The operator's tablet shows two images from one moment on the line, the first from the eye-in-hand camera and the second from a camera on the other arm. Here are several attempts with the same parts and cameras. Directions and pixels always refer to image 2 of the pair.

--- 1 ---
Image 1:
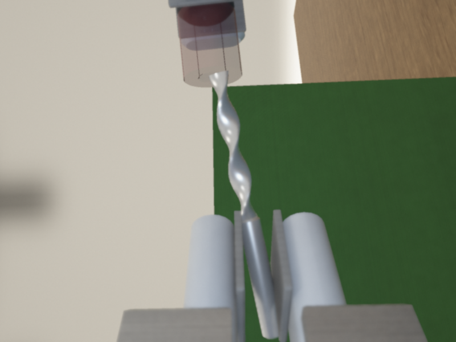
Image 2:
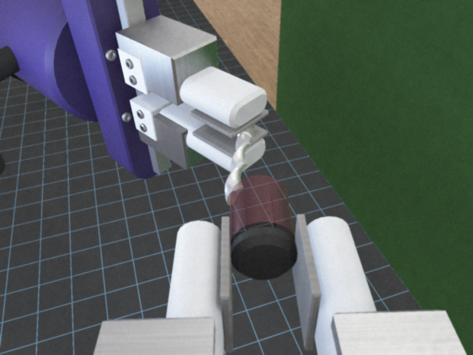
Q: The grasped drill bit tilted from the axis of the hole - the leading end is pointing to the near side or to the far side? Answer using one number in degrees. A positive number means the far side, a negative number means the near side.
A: -6

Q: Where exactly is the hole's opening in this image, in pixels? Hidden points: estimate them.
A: (258, 197)

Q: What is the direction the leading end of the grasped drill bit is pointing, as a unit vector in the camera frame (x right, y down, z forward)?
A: [-0.11, 0.53, -0.84]

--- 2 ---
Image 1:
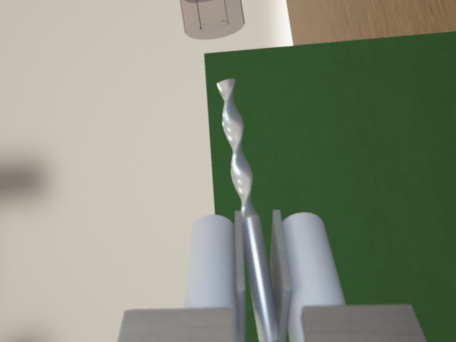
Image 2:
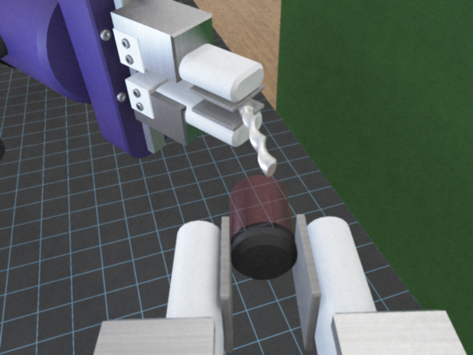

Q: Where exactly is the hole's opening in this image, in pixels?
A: (258, 197)

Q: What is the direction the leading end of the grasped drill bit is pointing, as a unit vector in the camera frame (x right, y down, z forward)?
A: [0.17, 0.60, -0.78]

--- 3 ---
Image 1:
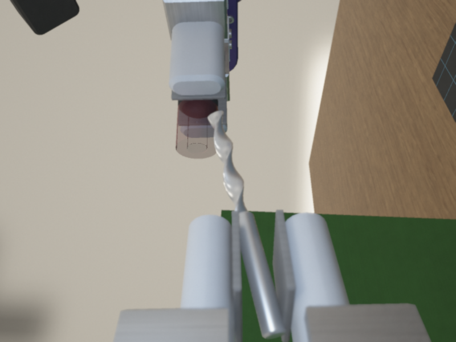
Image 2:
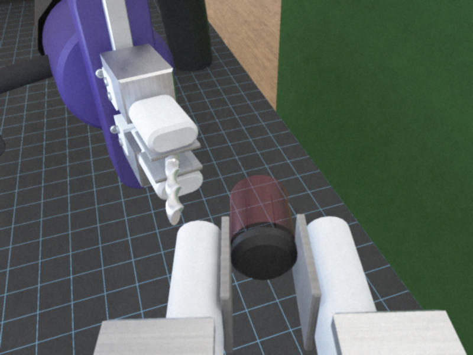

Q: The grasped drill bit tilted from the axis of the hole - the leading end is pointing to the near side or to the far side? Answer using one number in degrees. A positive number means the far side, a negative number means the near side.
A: -12

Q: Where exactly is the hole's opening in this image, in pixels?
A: (258, 197)

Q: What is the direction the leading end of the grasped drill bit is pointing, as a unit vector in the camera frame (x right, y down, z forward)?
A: [0.16, 0.43, -0.89]

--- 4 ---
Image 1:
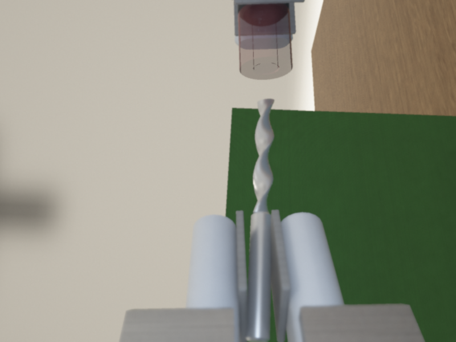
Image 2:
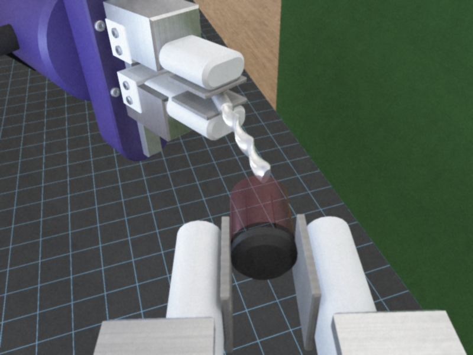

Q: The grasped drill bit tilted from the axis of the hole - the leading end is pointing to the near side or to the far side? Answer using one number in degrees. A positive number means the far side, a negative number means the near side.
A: 7

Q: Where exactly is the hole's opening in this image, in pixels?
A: (258, 197)

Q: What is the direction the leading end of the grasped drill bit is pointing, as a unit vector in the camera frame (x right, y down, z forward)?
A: [0.33, 0.64, -0.69]
